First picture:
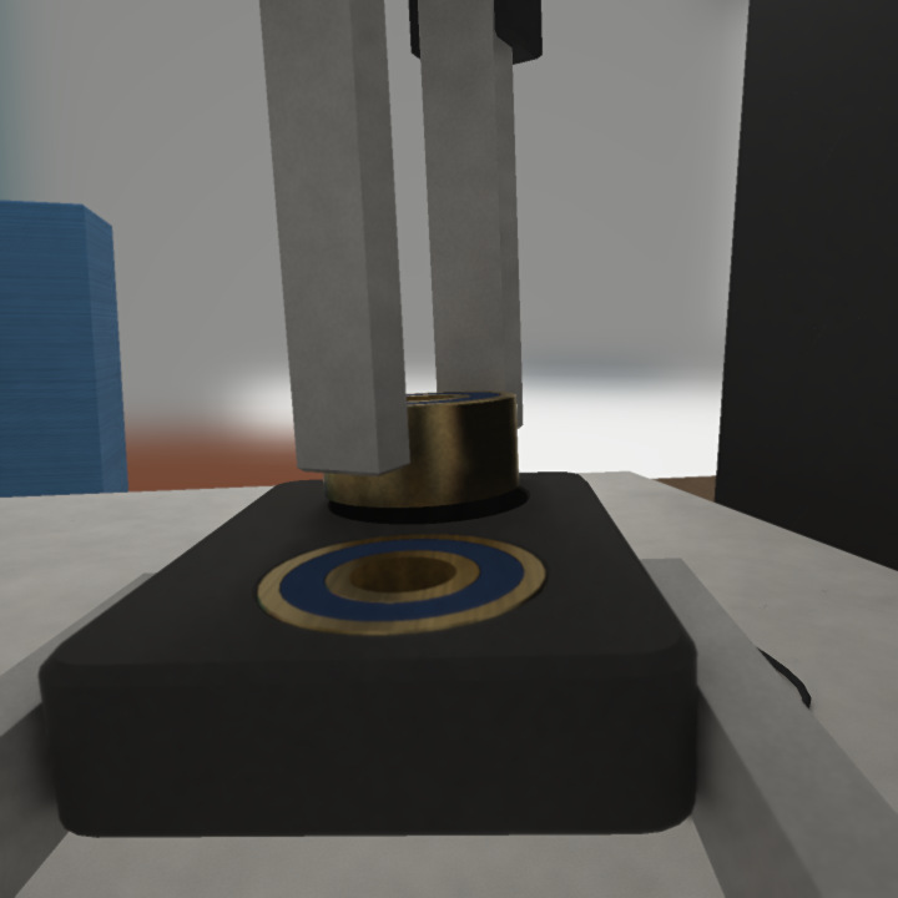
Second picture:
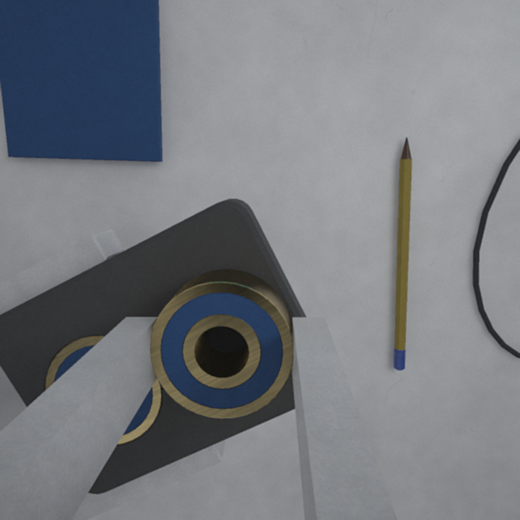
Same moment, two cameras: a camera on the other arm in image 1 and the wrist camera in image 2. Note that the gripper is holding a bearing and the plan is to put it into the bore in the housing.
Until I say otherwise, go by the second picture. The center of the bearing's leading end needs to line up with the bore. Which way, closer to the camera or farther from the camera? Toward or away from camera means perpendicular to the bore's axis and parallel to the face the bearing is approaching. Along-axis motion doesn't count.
Farther

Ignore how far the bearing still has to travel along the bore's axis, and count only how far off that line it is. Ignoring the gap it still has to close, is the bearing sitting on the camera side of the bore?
Yes

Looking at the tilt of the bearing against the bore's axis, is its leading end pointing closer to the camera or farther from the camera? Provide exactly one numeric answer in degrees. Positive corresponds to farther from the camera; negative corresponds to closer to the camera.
1

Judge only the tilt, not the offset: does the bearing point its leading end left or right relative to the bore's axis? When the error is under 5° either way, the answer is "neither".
neither

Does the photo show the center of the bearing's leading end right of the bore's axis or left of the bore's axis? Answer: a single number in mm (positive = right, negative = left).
0.4

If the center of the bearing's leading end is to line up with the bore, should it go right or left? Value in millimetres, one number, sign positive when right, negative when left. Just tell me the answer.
-0.4
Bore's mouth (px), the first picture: (429, 497)
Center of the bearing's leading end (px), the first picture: (422, 486)
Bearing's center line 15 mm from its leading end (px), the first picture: (418, 418)
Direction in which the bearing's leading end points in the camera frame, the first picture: [0.05, 0.99, 0.13]
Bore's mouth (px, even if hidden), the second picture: (225, 334)
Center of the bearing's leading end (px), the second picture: (227, 330)
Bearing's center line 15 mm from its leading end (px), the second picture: (223, 346)
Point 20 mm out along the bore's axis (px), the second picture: (217, 358)
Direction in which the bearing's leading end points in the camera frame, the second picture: [0.02, -0.17, 0.99]
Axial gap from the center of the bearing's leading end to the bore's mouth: 2.1 mm
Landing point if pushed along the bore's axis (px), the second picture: (228, 328)
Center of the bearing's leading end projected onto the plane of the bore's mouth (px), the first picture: (422, 495)
